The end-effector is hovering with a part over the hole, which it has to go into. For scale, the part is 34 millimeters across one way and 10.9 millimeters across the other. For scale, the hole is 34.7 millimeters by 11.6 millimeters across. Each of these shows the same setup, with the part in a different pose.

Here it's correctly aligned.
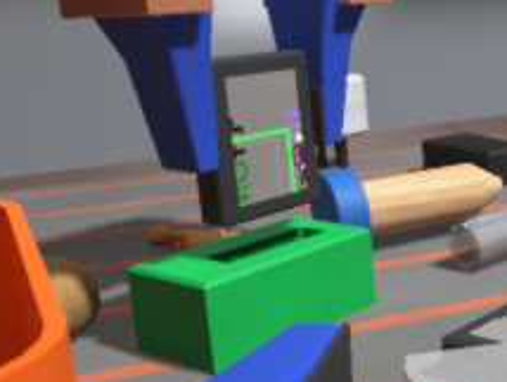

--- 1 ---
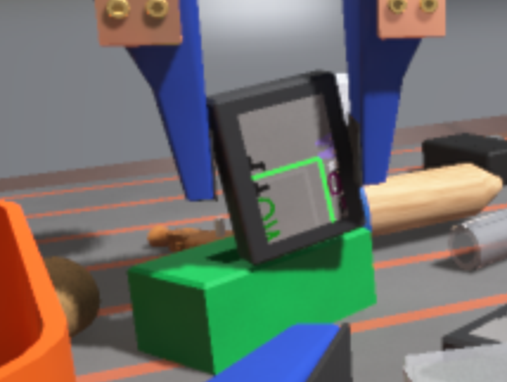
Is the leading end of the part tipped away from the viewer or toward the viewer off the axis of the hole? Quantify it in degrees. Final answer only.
away, 3°
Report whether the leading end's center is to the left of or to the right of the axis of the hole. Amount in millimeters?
right, 10.2 mm
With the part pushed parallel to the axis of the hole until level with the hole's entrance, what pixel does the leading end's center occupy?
(306, 252)

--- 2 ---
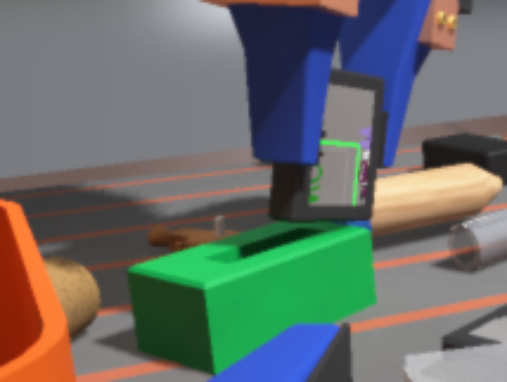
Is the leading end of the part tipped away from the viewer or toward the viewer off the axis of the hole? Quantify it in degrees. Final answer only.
toward, 8°
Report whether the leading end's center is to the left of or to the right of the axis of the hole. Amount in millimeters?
right, 15.9 mm
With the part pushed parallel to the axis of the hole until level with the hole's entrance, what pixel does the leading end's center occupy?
(323, 233)

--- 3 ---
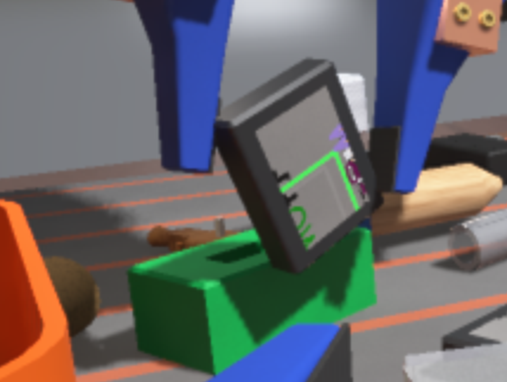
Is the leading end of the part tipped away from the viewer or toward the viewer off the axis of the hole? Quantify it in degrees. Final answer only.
away, 15°
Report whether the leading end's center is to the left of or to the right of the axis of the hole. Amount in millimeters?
right, 17.2 mm
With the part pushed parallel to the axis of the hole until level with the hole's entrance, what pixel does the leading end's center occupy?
(333, 257)
